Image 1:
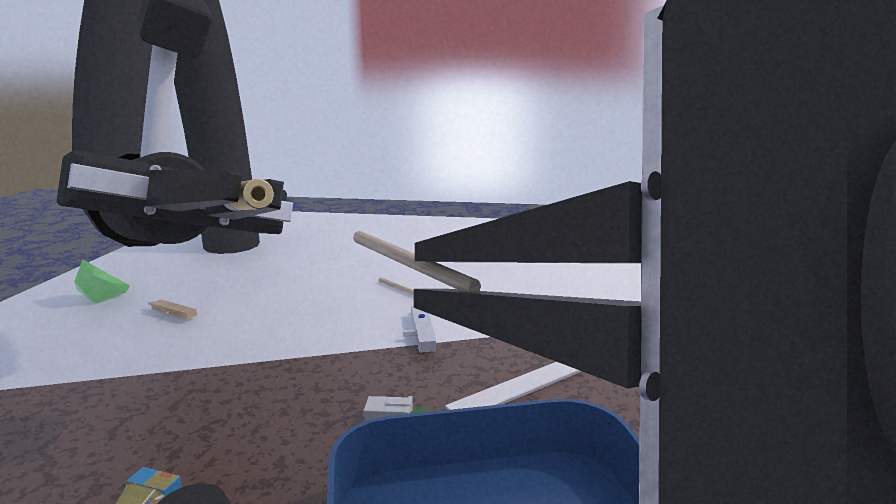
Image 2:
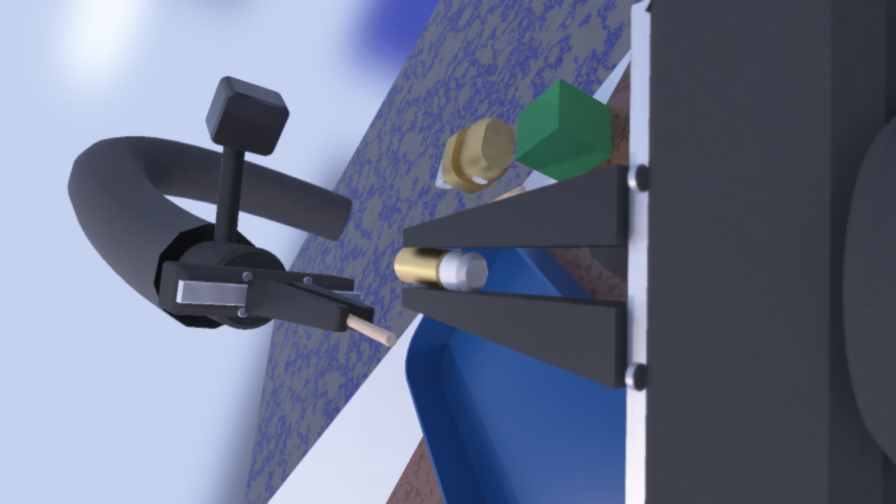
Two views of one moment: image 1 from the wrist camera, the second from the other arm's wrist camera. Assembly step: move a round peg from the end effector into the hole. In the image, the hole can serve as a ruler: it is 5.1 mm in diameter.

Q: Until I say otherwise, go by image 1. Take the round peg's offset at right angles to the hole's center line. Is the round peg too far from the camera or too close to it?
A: Too far from the camera, by 26.3 mm.

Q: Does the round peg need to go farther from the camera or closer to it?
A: Closer to the camera, by 26.3 mm.

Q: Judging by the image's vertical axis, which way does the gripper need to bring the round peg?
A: Up

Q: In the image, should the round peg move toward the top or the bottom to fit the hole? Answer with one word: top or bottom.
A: top

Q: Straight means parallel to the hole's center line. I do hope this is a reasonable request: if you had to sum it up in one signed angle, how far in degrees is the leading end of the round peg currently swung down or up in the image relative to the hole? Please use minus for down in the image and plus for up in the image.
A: +10.3°
